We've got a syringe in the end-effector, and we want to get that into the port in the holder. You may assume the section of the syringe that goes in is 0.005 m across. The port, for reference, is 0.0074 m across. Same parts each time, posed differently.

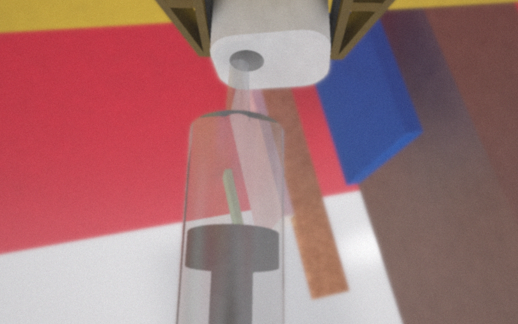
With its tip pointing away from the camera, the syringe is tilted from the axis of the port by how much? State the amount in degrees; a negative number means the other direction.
0
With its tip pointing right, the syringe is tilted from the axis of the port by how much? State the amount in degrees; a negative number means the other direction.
0
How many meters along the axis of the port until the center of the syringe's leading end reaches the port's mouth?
0.001 m

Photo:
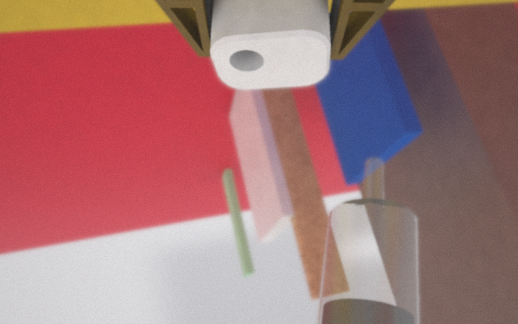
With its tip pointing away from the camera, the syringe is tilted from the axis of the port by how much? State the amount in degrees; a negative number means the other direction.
15
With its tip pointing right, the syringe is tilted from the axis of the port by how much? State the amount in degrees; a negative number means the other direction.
8
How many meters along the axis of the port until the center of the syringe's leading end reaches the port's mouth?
0.016 m
